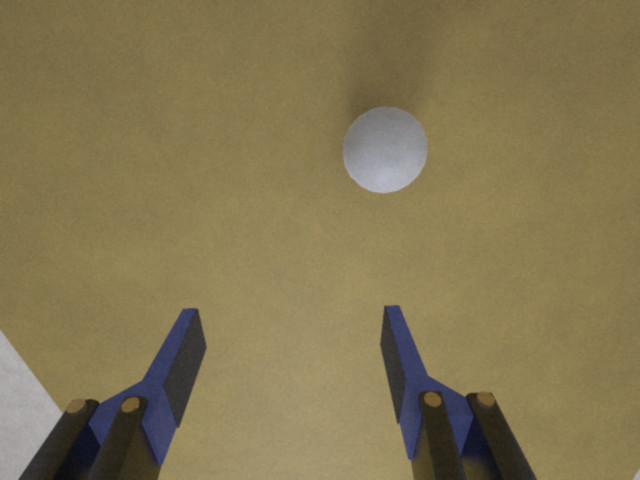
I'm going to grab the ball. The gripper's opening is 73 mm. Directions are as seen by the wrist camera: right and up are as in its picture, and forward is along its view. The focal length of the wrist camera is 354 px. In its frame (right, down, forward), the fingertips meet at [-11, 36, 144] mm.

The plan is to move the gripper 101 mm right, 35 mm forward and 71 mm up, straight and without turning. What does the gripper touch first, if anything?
Nothing

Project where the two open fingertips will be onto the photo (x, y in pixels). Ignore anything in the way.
[425, 169] and [568, 168]

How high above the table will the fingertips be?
64 mm

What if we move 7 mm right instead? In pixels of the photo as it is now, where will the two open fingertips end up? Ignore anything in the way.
[220, 328] and [399, 325]

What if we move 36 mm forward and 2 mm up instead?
[226, 306] and [369, 304]

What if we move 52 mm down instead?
[202, 456] and [381, 453]

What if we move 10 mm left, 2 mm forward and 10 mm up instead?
[180, 303] and [356, 301]

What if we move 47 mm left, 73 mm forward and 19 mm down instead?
[165, 330] and [284, 328]

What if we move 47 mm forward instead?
[231, 306] and [366, 304]

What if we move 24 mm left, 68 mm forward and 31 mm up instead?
[200, 248] and [322, 246]

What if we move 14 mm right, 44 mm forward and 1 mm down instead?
[257, 309] and [394, 307]
